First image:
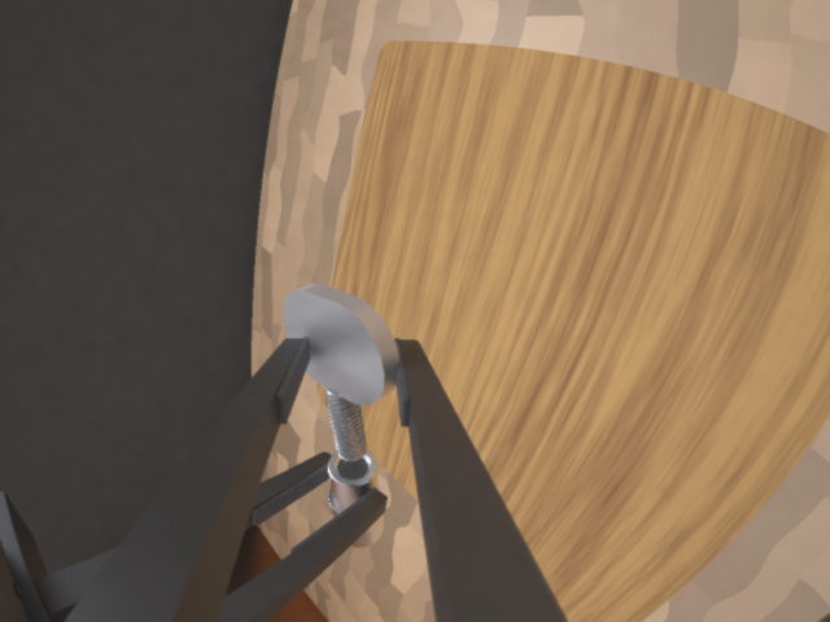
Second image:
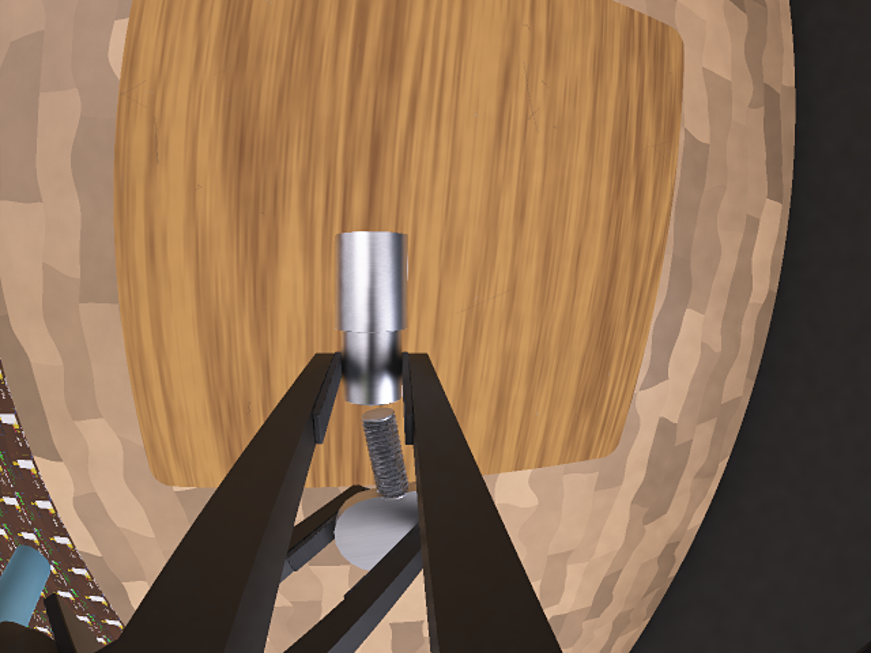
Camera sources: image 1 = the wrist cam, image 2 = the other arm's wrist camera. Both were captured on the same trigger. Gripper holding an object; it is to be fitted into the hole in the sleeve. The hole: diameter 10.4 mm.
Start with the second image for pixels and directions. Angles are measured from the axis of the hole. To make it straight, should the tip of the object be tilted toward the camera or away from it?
The tip should be tilted 3.2° away from the camera.
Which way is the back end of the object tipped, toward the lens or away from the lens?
Away from the lens
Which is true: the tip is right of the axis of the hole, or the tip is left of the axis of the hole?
Right
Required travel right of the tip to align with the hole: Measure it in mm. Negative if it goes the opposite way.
-1.3
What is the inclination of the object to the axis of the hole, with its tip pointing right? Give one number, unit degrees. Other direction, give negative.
-9.2
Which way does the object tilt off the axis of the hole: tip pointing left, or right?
Left
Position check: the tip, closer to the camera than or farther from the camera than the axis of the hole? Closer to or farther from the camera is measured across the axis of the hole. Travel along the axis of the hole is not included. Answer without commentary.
Farther
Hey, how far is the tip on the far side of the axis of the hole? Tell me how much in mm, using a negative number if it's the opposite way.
1.4
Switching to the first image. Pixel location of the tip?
(352, 451)
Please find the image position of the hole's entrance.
(352, 465)
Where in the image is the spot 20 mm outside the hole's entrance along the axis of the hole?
(349, 425)
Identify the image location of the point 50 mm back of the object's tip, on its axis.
(331, 309)
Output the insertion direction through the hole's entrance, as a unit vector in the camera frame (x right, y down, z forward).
[-0.05, 0.84, 0.54]
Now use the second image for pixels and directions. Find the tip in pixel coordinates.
(377, 413)
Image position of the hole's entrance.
(372, 397)
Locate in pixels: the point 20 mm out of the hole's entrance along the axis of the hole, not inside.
(374, 464)
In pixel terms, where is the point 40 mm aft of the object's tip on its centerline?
(401, 528)
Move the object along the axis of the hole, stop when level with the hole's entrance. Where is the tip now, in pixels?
(377, 396)
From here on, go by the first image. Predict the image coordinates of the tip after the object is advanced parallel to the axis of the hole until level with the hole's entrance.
(353, 460)
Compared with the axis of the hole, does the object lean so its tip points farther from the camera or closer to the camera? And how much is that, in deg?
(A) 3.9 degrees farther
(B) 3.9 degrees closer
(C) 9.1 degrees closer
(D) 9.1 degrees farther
C
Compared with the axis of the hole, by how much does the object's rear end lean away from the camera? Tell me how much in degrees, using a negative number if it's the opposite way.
9.1
